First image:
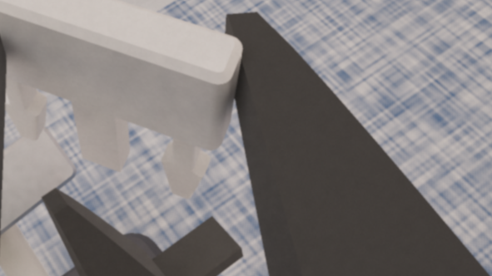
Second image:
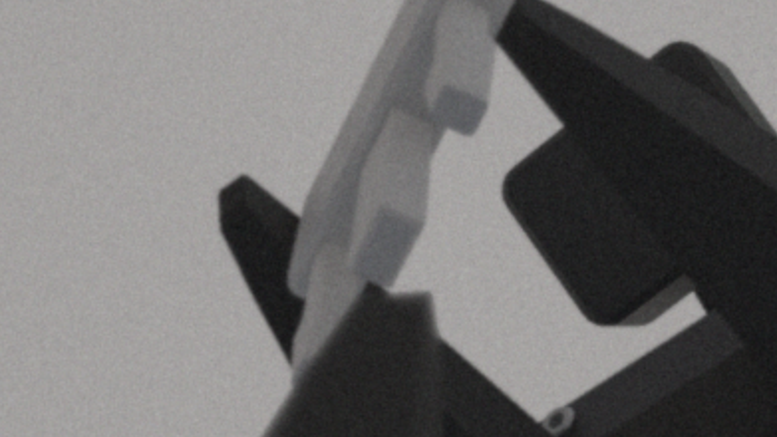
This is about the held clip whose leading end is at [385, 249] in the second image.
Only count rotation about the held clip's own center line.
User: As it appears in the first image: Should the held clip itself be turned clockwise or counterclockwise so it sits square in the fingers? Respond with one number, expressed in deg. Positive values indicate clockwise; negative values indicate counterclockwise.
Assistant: -27

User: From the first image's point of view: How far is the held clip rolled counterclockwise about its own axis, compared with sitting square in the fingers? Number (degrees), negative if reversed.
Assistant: -27

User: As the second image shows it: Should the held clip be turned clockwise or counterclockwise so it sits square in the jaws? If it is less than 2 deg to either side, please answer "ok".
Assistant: clockwise

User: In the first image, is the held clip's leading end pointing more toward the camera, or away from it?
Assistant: away
